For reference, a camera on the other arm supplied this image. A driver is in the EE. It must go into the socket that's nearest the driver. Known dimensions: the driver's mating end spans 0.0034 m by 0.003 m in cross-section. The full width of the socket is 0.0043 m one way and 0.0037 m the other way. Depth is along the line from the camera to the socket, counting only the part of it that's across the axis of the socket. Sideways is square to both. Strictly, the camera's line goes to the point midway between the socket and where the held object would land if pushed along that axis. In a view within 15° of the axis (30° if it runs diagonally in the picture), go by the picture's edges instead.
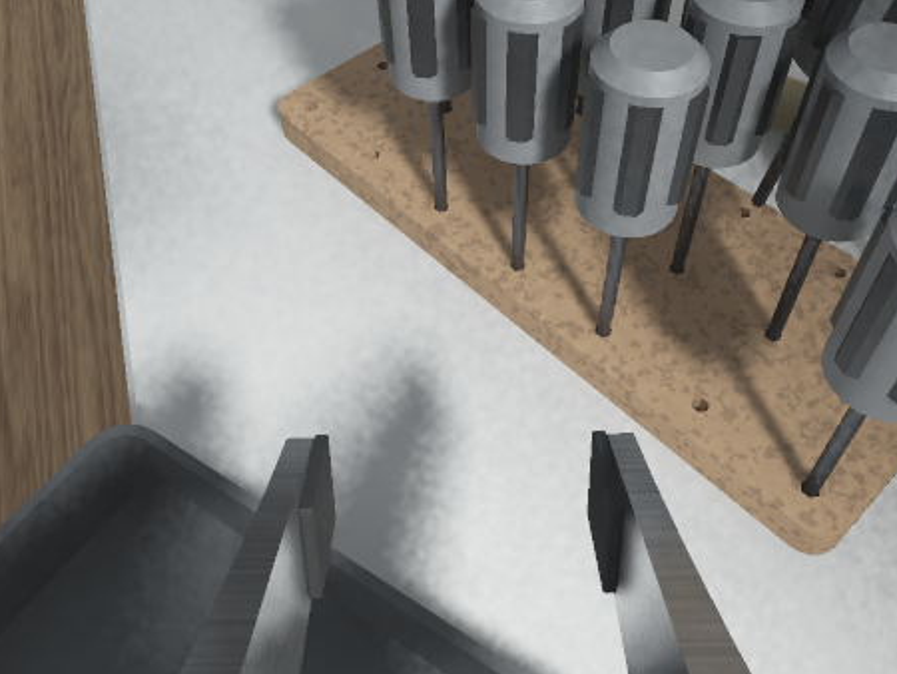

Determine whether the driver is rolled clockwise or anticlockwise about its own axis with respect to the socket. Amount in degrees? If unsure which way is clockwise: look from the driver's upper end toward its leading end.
Hard to tell from this view: somewhere between 4 degrees anticlockwise and 55 degrees anticlockwise. A closer look or another angle would help.
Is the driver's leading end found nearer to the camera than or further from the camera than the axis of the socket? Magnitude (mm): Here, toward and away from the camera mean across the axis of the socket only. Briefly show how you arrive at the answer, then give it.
Leading end at [757, 203], socket at [743, 212]
Gap along the axis ≈ 8.1 mm
Pushed straight in, it lands at [750, 224]
Its miss has a component of 9.9 px nearer to the camera
Scale that way ≈ 2.68 px/mm
Offset = 9.9 / 2.68 = 3.7 mm
Final answer: 3.7 mm nearer
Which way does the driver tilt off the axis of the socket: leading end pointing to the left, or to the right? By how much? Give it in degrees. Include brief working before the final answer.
Leading end at [757, 203]
50 mm back along its center line: [840, 49]
If it were straight, that would be at [812, 37]
The difference has a component of 30.7 px to the right
At about 4.95 px/mm, that's 30.7 / 4.95 = 6.2 mm
Its upper end leans asin(6.2 / 50) = 7° that way, so its leading end points to the left
Final answer: 7 degrees left
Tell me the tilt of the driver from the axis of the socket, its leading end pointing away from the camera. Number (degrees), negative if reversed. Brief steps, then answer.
If it were straight, the driver would be seen about 47° from end-on
It's seen about 46° from end-on
Its upper end leans 47 - 46 = 1° nearer to the camera, so its leading end points further from the camera
Final answer: 1
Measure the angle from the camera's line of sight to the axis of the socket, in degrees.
46
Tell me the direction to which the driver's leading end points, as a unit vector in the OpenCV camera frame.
[-0.09, 0.56, 0.83]
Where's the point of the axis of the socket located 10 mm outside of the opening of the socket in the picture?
[752, 185]
